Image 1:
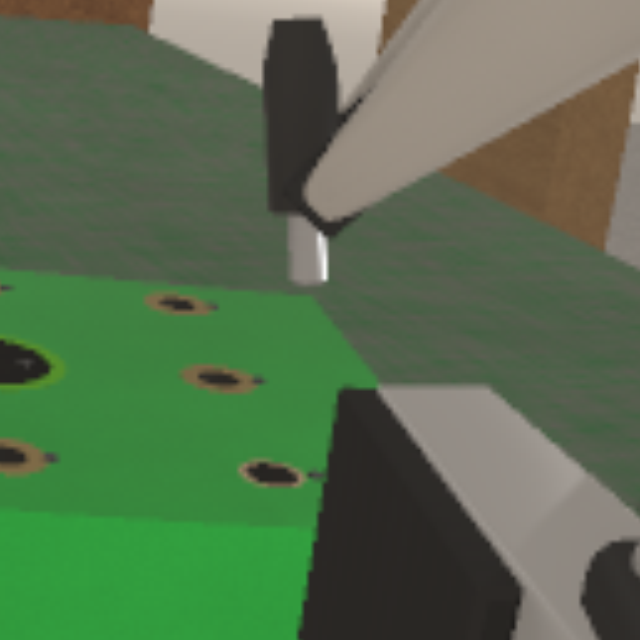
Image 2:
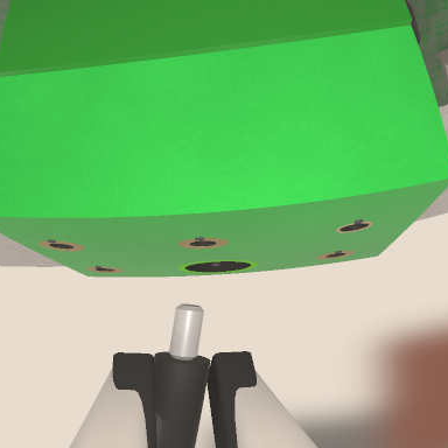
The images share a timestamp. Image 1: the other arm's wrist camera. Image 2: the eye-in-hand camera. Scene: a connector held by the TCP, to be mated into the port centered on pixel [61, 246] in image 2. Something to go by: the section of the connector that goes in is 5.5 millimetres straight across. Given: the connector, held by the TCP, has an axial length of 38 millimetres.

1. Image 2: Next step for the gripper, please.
Tilt the connector's rear end 5.7° to the right and 12.0° toward the viewer, pivoting on its tip. Move the connector 28.1 mm to the left and 20.2 mm away from the viewer. Then push it straight in.
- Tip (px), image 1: (309, 284)
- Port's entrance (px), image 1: (177, 304)
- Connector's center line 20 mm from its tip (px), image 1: (303, 146)
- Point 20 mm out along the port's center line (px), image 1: (196, 186)
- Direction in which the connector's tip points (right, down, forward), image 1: [0.06, 1.00, 0.02]
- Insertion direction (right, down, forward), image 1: [-0.13, 0.98, 0.15]
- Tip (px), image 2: (190, 305)
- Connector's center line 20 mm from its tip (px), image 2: (175, 399)
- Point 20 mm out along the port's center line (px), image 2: (54, 326)
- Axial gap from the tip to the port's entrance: 15.1 mm
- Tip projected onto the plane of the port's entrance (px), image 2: (190, 232)
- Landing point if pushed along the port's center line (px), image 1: (291, 381)
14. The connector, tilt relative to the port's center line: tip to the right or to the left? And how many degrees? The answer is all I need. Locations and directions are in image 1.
11.7° right
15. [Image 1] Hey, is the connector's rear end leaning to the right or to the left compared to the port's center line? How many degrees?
11.7° left
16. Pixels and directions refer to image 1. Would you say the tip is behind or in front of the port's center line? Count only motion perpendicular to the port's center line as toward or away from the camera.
In front
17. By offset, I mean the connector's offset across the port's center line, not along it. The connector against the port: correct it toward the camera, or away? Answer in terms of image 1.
away
